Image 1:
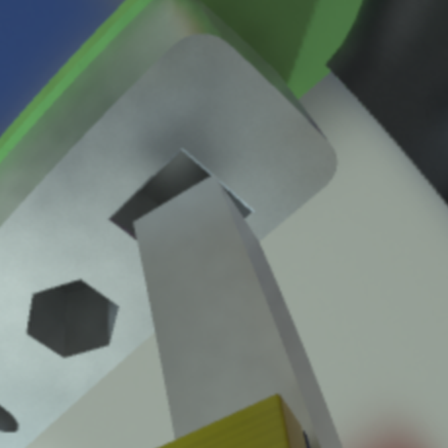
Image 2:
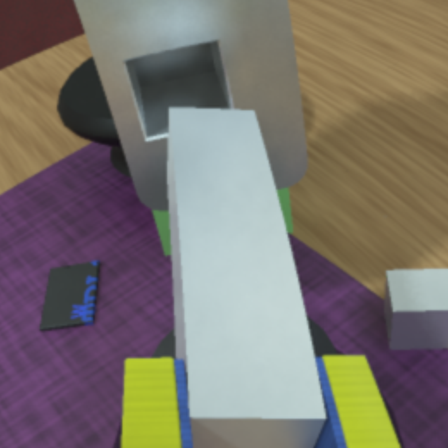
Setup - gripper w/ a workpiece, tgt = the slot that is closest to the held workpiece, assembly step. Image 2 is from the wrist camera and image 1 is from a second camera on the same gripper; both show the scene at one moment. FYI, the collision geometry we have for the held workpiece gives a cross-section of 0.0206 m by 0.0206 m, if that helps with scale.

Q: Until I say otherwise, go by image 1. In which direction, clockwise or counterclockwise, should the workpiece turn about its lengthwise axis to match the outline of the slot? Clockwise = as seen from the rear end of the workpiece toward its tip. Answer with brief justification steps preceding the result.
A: Across its tip, its midline runs from (158, 253) to (237, 208)
Matched to the slot, that would run from (165, 260) to (230, 201)
So it's rolled about 14° clockwise
Answer: Counterclockwise
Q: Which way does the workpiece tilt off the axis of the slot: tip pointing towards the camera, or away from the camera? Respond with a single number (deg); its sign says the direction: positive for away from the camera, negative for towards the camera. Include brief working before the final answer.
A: Tip at (197, 231)
50 mm back along its center line: (243, 375)
If it were straight, that would be at (229, 369)
The difference has a component of 8.9 px away from the camera
At about 4.45 px/mm, that's 8.9 / 4.45 = 2.0 mm
Its rear end leans asin(2.0 / 50) = 2° that way, so its tip points towards the camera
Answer: -2
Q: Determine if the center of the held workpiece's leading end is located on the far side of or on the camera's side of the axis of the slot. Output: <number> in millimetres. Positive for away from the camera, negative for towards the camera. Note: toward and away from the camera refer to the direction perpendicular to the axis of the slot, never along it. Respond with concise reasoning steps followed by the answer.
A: Image 1: tip at (197, 231), slot at (182, 215)
Image 2: tip at (209, 143), slot at (181, 91)
Let g be the gap along the axis, d the offset away from image 1's camera, and s the offset to the right in image 1
s ≈ 2.5 mm
In image 1 it looks 4.2 mm out along the axis: 0.46 g + 0.89 d - 0.01 s = 4.2
In image 2 it looks 14.4 mm out along the axis: 0.45 g - 0.5 d + 0.74 s = 14.4
Solving: g = 21.1 mm, d = -6.1 mm
Answer: -6.1
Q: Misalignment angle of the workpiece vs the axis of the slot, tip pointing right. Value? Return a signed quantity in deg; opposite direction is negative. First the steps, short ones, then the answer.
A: Tip at (197, 231)
50 mm back along its center line: (243, 375)
If it were straight, that would be at (229, 369)
The difference has a component of 12.2 px right
At about 5.81 px/mm, that's 12.2 / 5.81 = 2.1 mm
Its rear end leans asin(2.1 / 50) = 2° that way, so its tip points left
Answer: -2
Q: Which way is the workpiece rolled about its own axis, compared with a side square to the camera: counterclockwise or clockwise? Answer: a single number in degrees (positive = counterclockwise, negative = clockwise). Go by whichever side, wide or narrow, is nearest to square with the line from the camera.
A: 15
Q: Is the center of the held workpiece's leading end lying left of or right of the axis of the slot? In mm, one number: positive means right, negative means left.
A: 2.5
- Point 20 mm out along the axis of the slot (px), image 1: (191, 254)
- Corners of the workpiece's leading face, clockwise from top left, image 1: (133, 222), (214, 174), (258, 241), (182, 283)
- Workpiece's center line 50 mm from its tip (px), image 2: (229, 280)
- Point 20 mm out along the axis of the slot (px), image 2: (190, 126)
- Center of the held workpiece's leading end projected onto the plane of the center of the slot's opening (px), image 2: (198, 106)
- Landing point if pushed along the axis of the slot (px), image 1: (187, 191)
